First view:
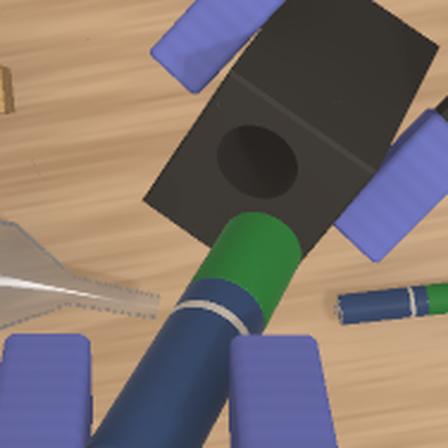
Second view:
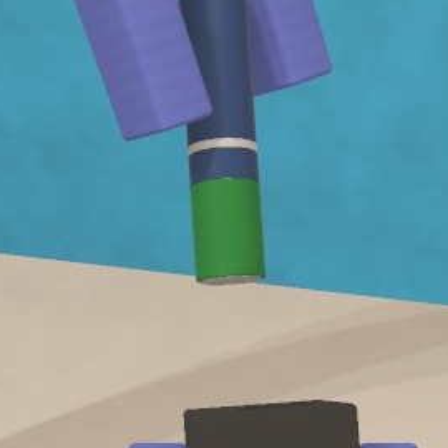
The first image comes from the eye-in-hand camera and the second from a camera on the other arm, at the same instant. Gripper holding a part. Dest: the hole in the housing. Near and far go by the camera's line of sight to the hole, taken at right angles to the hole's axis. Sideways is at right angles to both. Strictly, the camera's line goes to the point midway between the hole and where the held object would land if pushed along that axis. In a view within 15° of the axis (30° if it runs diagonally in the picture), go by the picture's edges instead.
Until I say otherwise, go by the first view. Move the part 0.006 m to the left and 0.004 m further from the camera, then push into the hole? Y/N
Yes. It's already straight, so go ahead.
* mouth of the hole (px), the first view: (256, 162)
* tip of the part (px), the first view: (262, 245)
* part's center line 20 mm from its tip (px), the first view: (206, 341)
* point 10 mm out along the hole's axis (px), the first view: (232, 200)
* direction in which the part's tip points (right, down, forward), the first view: [0.41, -0.51, 0.76]
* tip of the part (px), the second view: (231, 281)
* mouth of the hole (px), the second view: (276, 406)
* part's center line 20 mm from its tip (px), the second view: (222, 150)
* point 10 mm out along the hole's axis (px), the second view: (271, 341)
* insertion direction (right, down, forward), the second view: [0.07, 1.00, -0.06]
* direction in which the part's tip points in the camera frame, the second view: [0.07, 1.00, -0.06]
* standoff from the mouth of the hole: 0.019 m
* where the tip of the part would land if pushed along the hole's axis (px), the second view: (239, 410)
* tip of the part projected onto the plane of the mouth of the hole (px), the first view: (307, 167)
